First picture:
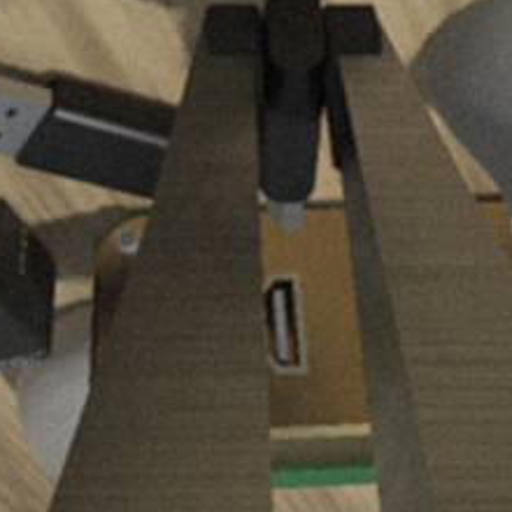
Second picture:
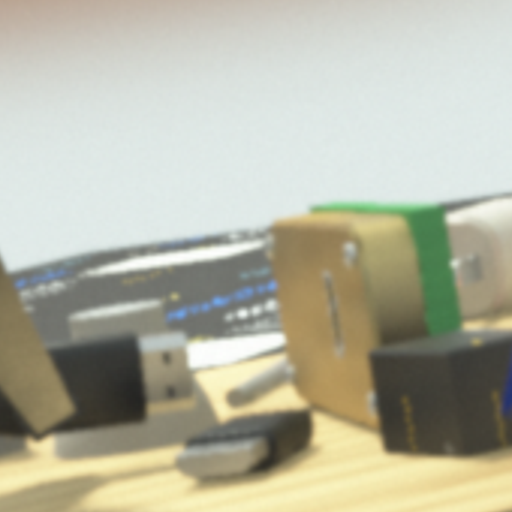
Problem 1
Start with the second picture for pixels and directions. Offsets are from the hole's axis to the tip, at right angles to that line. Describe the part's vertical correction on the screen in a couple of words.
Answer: Move it up
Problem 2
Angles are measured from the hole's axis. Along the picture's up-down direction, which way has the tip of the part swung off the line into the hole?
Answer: Downward
